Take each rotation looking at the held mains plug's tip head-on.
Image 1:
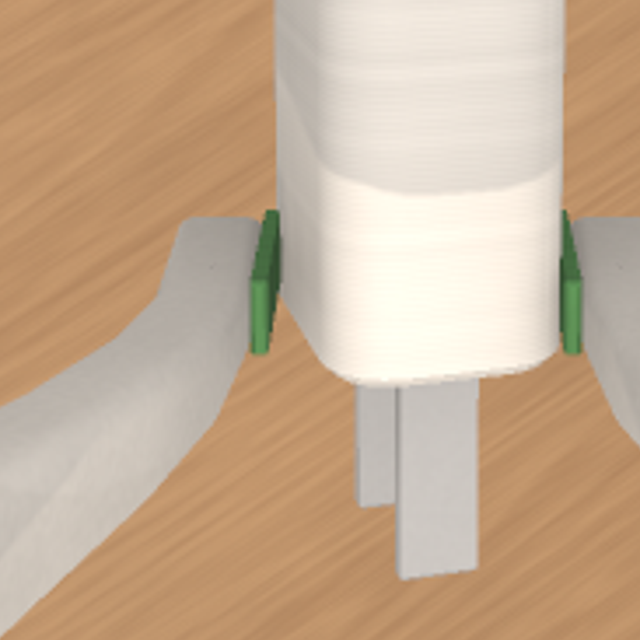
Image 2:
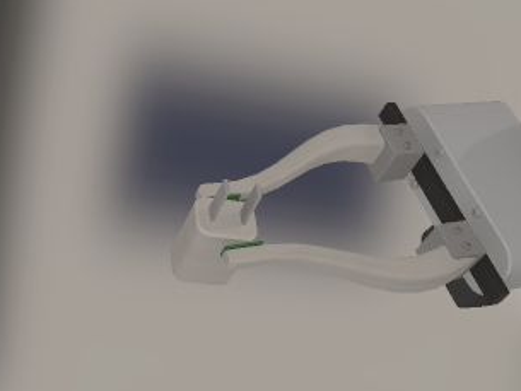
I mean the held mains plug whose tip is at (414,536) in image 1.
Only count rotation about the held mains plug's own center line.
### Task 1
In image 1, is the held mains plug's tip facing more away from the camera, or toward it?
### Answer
Away

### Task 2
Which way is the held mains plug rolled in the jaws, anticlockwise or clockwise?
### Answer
Clockwise
